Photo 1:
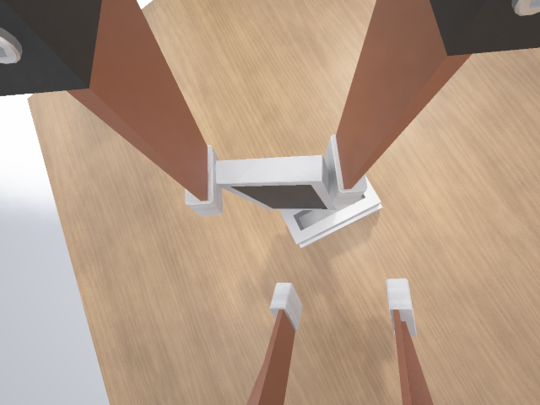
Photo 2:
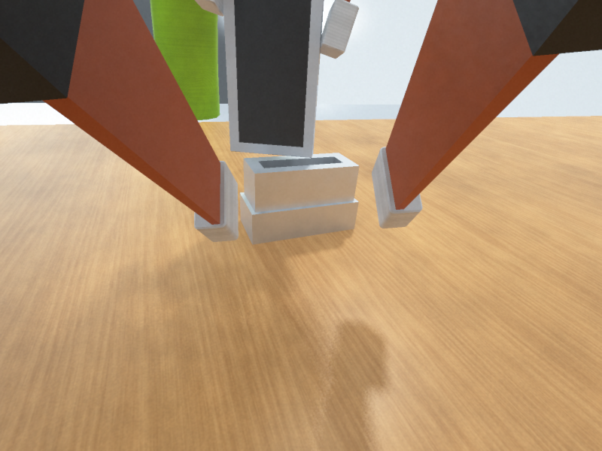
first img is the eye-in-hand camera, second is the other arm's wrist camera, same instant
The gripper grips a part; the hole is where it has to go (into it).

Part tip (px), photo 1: (301, 202)
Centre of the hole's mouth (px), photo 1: (328, 206)
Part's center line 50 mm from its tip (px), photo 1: (280, 183)
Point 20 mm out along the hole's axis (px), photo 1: (325, 202)
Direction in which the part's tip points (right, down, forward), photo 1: [0.30, 0.17, 0.94]
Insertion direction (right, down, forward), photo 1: [0.28, 0.13, 0.95]
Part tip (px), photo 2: (272, 152)
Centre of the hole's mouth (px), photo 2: (301, 162)
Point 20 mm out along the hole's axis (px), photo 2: (304, 122)
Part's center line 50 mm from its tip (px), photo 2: (273, 41)
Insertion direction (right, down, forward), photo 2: [-0.06, 0.87, 0.49]
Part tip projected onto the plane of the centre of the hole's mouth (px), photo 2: (272, 157)
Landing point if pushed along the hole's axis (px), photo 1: (302, 203)
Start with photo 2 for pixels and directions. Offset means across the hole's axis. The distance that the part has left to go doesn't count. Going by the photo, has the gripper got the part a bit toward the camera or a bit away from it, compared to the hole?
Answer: A bit away from the camera, 4 mm.
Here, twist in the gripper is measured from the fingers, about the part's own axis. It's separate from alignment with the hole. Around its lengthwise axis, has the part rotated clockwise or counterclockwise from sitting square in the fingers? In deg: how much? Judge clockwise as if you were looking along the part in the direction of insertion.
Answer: Clockwise, 7°
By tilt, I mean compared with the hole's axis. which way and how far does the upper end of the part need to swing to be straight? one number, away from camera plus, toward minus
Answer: -2°
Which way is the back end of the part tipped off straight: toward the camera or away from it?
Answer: The back end is tipped away from the camera.
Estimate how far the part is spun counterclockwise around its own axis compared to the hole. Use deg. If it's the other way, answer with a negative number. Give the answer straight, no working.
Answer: -28
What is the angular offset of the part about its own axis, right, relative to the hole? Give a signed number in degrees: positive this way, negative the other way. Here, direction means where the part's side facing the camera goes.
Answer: -28
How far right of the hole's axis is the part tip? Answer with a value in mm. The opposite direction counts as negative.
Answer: -15
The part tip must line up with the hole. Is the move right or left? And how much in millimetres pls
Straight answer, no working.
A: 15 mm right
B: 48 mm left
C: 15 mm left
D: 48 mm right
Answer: A
